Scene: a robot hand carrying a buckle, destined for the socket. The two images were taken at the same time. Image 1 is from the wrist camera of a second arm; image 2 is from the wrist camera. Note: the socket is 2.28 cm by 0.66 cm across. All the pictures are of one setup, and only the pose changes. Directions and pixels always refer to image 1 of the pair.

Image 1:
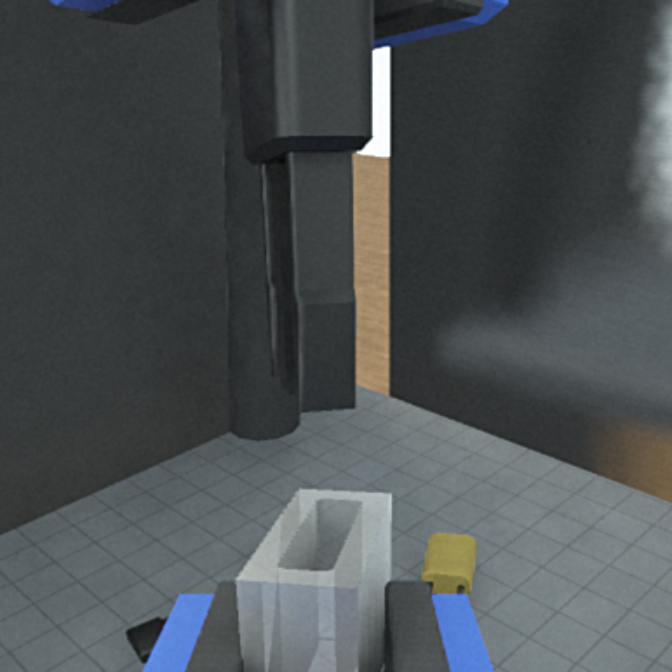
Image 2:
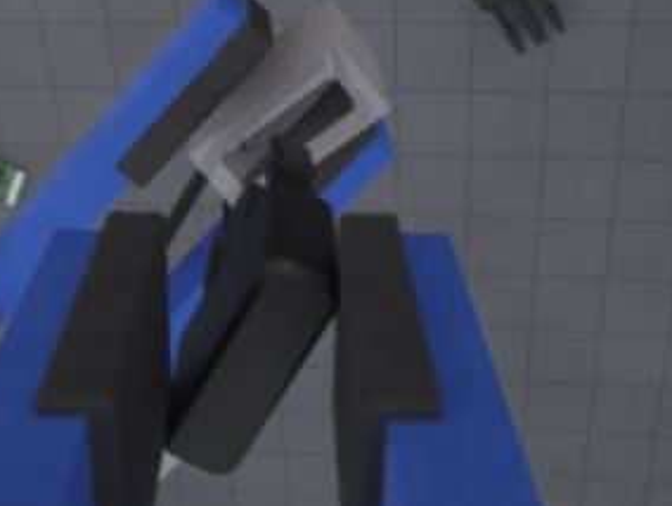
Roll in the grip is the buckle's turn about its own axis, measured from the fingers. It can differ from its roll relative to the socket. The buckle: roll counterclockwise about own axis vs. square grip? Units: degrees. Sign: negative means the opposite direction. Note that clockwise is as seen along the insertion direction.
-28

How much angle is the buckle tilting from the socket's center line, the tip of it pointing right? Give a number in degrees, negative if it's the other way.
1

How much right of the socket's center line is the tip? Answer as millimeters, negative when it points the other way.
-1.3

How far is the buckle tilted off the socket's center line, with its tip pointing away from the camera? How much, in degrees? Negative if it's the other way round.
0

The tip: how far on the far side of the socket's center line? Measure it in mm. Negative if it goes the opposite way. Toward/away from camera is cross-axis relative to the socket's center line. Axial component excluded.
-4.8

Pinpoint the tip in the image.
(309, 390)

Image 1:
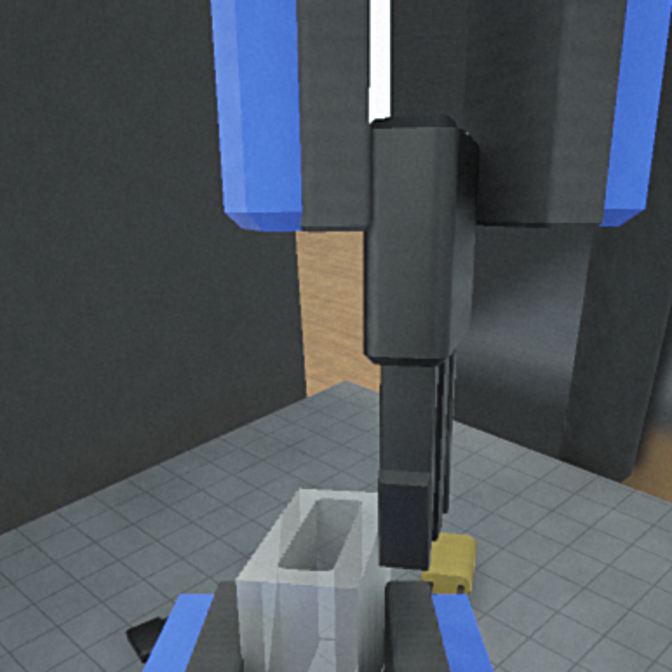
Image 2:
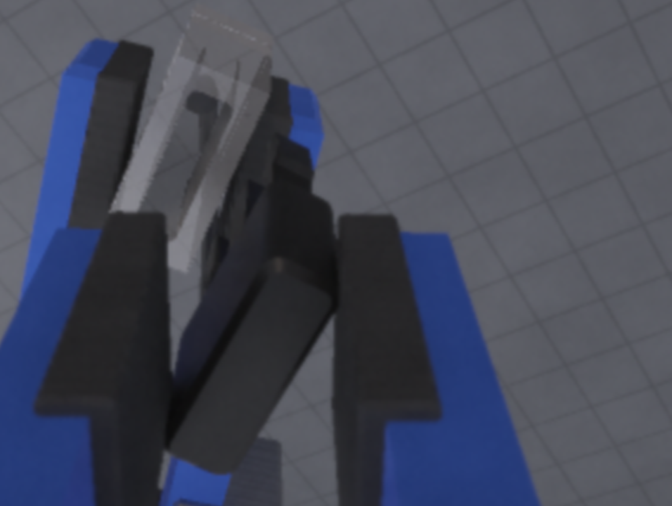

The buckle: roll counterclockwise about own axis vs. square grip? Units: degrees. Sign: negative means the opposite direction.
-27

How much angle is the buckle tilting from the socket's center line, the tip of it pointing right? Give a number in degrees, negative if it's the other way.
0

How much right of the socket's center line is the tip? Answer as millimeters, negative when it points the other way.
11.6

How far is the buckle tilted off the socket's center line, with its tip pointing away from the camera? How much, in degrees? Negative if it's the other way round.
0

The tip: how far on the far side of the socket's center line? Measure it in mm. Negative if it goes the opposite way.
-1.4

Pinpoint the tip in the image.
(416, 534)
